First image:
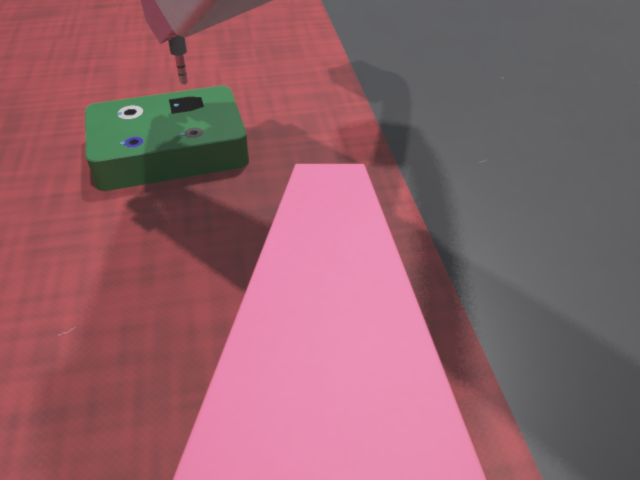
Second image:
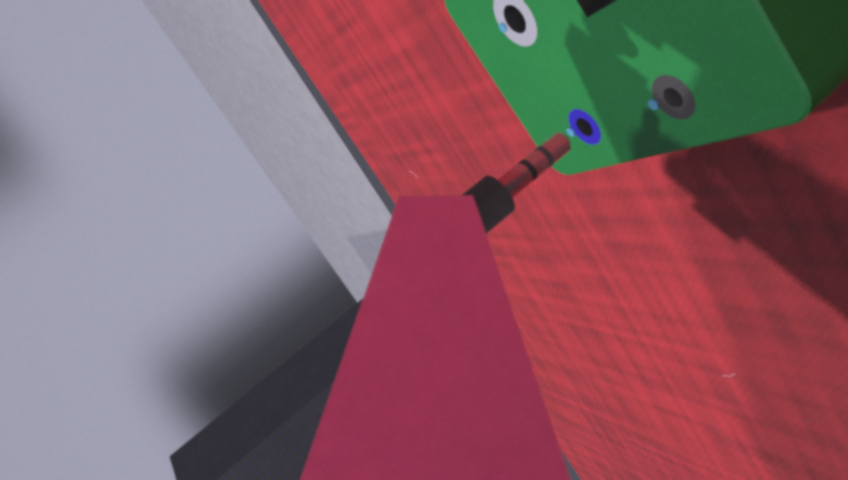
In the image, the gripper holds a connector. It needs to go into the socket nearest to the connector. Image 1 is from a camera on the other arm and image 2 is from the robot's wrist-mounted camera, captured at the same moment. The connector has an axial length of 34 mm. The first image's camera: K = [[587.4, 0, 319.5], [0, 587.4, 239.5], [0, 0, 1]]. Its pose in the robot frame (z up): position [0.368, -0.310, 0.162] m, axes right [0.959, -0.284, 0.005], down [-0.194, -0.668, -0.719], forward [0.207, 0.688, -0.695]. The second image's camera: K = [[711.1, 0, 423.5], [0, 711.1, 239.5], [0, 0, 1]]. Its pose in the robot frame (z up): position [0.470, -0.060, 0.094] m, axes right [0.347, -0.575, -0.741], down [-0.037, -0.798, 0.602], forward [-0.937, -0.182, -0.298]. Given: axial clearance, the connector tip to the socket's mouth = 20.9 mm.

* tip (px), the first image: (184, 83)
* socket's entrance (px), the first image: (193, 132)
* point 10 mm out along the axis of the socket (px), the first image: (190, 112)
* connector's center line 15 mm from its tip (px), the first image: (178, 49)
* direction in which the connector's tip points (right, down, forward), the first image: [-0.01, 0.72, 0.70]
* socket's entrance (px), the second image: (673, 97)
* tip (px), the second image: (564, 140)
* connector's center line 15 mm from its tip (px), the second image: (493, 198)
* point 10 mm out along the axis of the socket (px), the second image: (632, 132)
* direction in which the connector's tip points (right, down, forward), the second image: [0.74, -0.60, 0.30]
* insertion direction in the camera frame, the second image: [0.74, -0.60, 0.30]
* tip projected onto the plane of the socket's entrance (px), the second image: (653, 67)
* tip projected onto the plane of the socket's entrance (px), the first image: (191, 125)

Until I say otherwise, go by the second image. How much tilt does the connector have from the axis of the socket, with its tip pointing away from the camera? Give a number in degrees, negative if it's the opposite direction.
0
